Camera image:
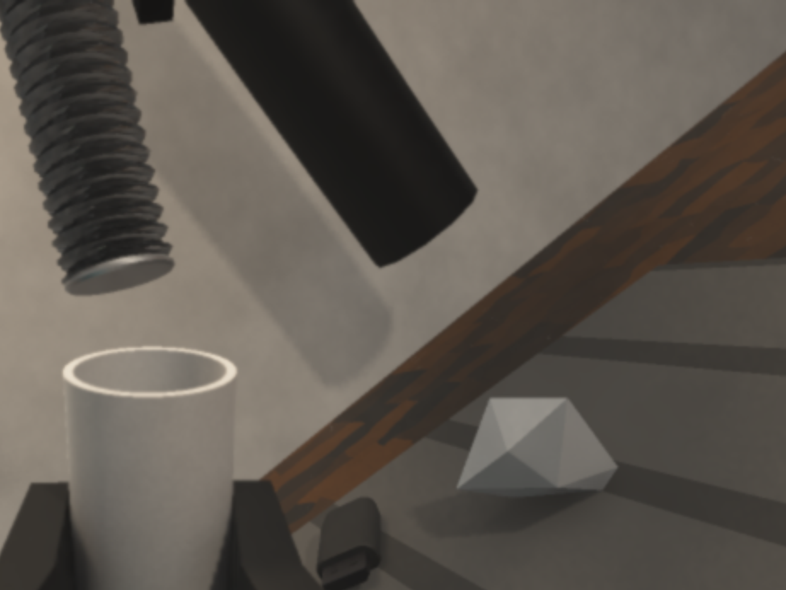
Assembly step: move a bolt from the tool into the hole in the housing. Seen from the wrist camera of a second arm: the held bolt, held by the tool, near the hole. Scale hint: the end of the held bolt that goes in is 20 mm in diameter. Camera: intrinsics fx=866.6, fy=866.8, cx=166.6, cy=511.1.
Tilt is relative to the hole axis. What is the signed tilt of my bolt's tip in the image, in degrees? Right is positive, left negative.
13°
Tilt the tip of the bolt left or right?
Left
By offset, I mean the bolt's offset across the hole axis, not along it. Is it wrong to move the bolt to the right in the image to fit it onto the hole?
No
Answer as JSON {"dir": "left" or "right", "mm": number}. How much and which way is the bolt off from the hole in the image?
{"dir": "left", "mm": 4}
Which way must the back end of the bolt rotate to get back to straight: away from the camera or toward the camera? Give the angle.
Toward the camera, 22°
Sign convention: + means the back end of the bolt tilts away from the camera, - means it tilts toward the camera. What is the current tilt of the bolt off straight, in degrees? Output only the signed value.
+22
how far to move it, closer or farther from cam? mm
closer, 32 mm
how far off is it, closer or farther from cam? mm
farther, 32 mm
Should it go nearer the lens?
Yes
